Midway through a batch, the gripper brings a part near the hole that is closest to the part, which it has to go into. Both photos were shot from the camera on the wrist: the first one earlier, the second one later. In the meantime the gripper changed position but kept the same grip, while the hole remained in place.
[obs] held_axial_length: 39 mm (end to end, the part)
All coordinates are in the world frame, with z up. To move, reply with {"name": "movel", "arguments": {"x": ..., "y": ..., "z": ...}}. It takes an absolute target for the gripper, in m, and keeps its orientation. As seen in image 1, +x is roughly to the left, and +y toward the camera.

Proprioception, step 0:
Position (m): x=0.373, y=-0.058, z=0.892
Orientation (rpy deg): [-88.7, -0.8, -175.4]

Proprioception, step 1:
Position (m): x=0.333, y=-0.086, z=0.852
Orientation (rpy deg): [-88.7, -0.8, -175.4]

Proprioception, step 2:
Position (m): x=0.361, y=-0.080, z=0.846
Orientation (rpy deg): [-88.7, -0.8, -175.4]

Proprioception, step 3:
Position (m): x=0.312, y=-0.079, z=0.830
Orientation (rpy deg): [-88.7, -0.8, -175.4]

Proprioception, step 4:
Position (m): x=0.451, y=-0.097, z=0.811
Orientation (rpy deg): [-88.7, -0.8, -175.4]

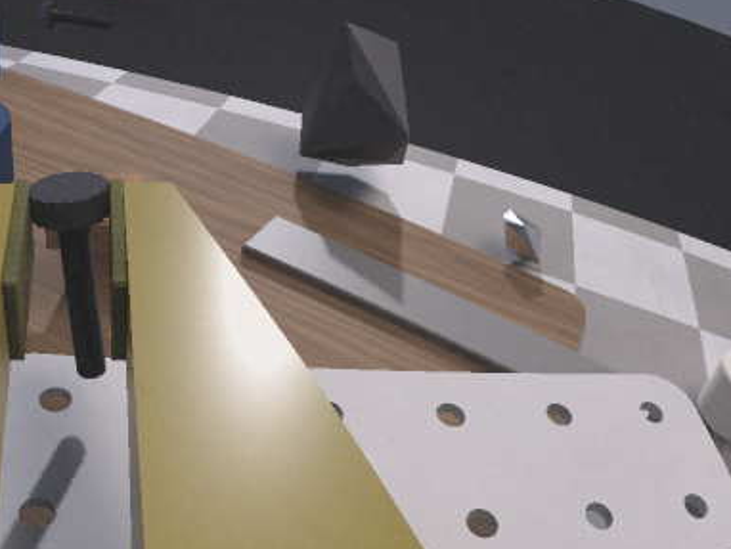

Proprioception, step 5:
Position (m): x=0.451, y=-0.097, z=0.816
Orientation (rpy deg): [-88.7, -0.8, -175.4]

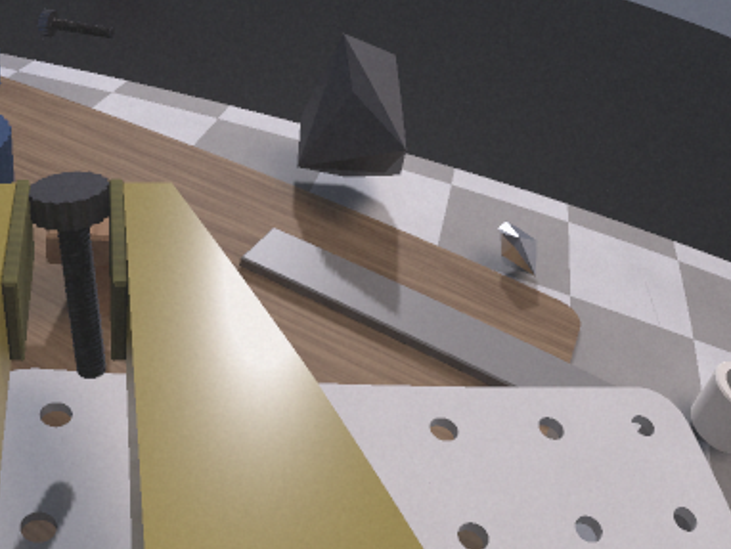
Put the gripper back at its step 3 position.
{"name": "movel", "arguments": {"x": 0.312, "y": -0.079, "z": 0.830}}
